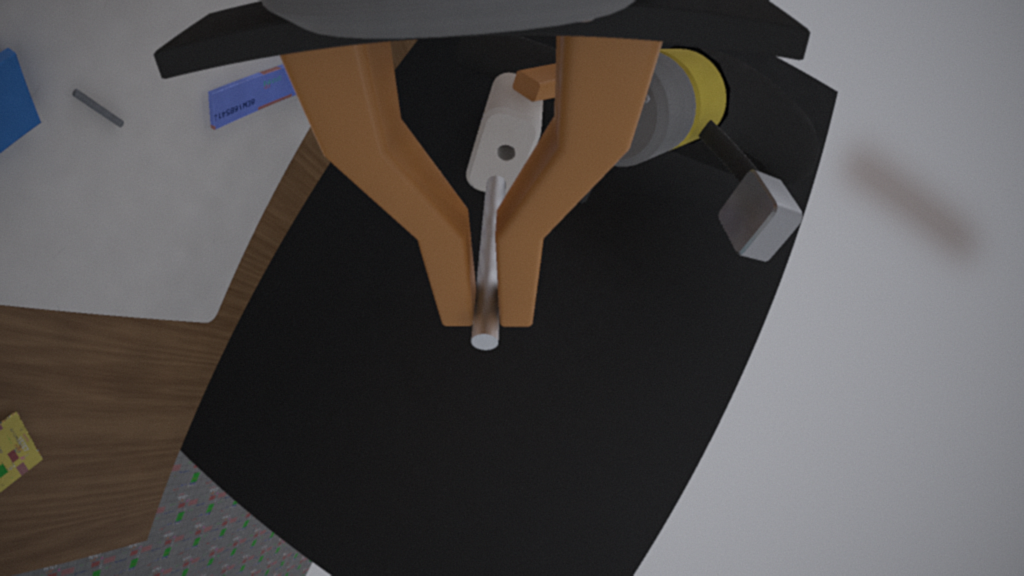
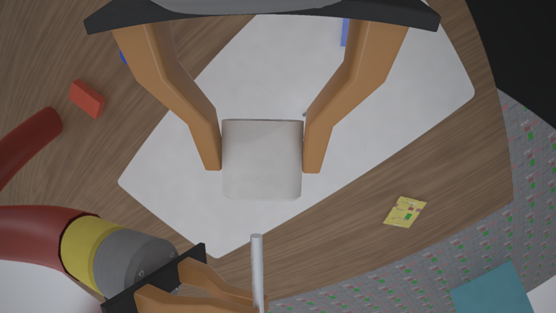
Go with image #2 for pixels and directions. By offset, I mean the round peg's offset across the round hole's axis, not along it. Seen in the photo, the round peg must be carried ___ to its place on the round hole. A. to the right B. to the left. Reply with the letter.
A
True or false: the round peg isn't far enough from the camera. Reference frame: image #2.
False
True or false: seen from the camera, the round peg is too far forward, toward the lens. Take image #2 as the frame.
False
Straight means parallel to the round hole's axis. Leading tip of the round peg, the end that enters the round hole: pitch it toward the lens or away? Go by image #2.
Toward the lens
